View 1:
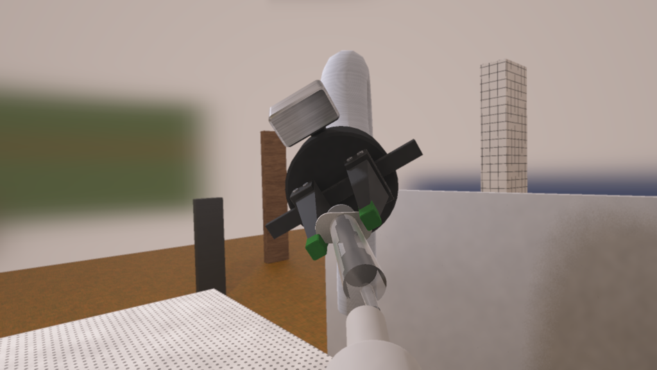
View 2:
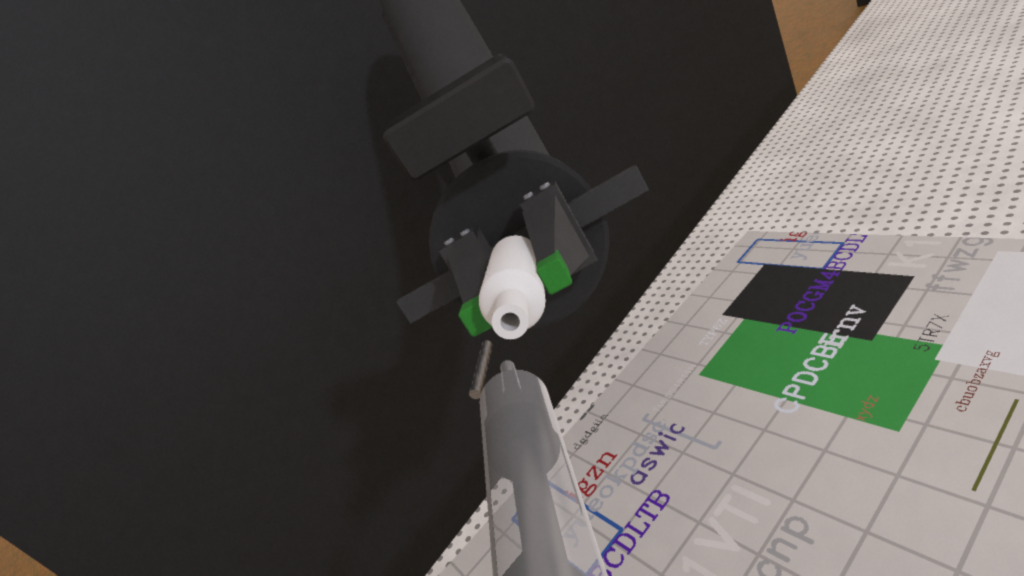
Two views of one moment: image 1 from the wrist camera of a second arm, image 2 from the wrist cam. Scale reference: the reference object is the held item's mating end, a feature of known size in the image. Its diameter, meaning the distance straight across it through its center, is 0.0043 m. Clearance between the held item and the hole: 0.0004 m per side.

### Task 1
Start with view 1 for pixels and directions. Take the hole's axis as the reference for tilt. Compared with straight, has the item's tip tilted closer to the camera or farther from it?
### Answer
Closer to the camera.
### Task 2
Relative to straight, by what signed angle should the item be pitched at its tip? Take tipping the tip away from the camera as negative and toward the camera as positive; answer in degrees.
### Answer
-4°
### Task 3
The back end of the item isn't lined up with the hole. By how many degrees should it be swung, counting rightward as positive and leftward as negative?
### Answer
+6°
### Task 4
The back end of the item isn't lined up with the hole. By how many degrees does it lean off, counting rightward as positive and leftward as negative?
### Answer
-6°
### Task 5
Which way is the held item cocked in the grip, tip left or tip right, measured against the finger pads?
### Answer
right
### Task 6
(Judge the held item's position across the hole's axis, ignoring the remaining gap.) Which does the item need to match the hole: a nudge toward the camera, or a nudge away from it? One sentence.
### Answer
It needs a nudge toward the camera.
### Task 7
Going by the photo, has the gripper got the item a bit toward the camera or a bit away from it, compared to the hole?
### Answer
A bit away from the camera, 6.4 mm.
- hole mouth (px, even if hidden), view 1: (365, 322)
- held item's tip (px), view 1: (374, 311)
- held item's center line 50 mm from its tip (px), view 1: (352, 250)
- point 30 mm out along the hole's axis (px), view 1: (358, 265)
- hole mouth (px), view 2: (510, 321)
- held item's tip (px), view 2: (507, 366)
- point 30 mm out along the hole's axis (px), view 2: (505, 367)
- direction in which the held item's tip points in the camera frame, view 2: [-0.09, -0.29, 0.95]
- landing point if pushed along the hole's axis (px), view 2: (509, 346)
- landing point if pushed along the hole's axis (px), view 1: (379, 343)
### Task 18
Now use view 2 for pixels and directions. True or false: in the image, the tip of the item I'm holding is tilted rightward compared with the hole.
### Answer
False
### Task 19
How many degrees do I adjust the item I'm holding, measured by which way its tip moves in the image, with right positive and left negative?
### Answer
7°
